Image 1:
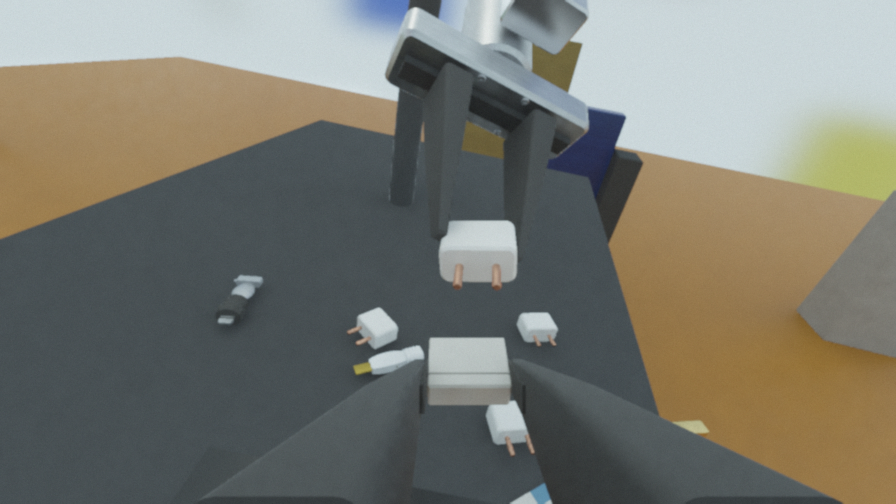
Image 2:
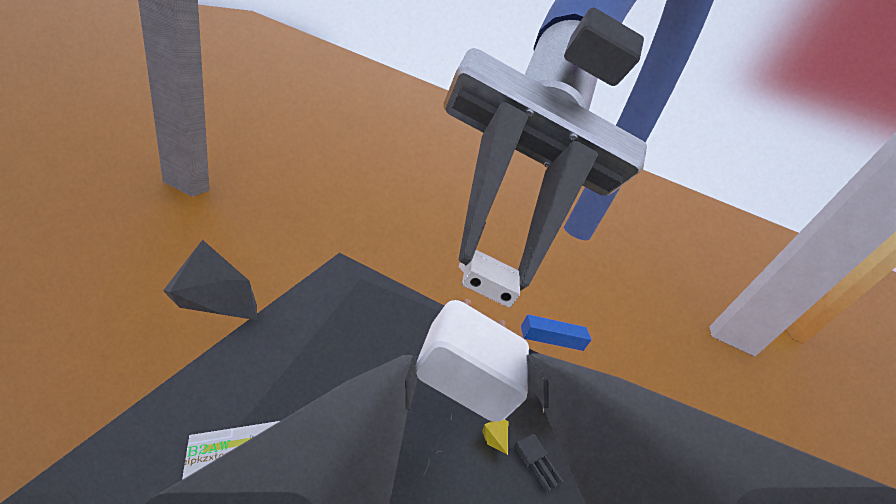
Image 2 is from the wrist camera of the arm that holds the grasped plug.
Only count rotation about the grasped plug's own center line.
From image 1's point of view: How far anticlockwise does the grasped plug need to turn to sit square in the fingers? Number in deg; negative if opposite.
-30
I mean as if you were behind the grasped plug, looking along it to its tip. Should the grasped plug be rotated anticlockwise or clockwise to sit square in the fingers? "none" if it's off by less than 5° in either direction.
Anticlockwise
